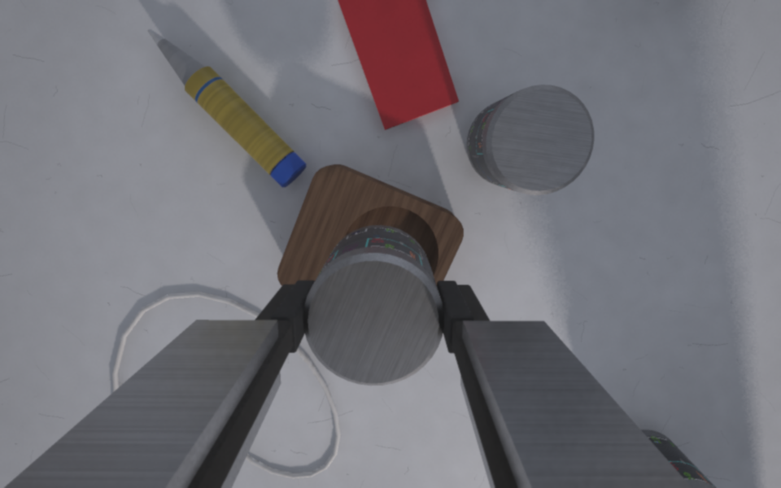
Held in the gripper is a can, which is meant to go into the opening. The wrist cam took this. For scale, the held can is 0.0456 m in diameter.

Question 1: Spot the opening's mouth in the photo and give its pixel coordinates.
[389, 254]

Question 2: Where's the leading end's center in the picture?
[378, 275]

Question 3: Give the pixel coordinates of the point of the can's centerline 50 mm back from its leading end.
[373, 319]

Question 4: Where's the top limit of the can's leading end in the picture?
[378, 228]

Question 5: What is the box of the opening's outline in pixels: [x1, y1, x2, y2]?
[341, 206, 438, 300]

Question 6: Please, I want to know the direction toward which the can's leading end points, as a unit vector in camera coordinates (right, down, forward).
[0.00, -0.21, 0.98]

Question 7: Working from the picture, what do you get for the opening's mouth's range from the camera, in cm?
22.0 cm

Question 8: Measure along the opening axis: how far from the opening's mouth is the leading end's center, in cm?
Unclear from nearly end-on: roughly 1.10 to 3.40 cm. A look from the side would settle it.

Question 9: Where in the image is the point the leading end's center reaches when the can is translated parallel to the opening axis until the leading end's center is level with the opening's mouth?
[380, 257]

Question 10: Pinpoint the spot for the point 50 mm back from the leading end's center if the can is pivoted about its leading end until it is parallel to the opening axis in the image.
[373, 318]

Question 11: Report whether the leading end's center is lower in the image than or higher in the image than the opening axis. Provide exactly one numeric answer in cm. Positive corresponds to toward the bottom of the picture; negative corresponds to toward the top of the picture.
0.17

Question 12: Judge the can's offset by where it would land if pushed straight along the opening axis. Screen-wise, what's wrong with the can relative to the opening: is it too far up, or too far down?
It's too far down on the screen.

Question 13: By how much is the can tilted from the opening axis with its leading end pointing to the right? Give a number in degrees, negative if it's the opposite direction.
-0.3

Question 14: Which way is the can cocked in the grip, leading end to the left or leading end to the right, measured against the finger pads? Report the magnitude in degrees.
0.0°
